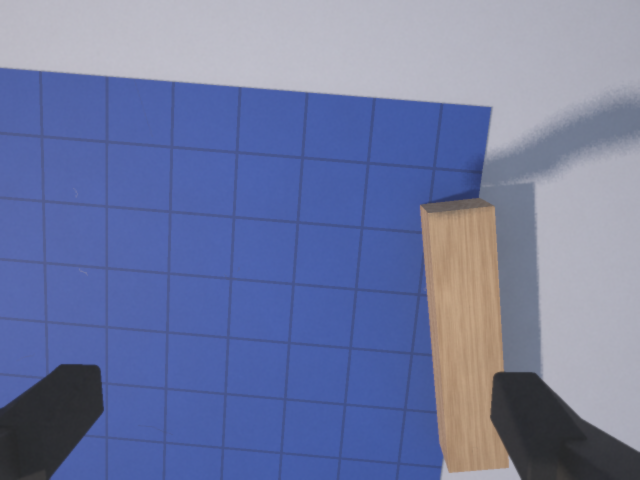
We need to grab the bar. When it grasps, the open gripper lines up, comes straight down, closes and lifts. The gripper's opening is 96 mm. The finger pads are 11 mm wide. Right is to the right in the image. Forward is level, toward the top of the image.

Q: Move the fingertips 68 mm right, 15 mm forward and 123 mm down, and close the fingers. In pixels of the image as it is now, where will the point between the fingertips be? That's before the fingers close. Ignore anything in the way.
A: (465, 235)

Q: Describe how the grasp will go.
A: It's held firmly, and lifts cleanly.

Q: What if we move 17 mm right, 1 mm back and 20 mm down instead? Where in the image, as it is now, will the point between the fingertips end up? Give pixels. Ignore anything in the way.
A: (360, 364)

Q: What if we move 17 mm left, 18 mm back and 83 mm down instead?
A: (268, 336)

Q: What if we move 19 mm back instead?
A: (295, 461)
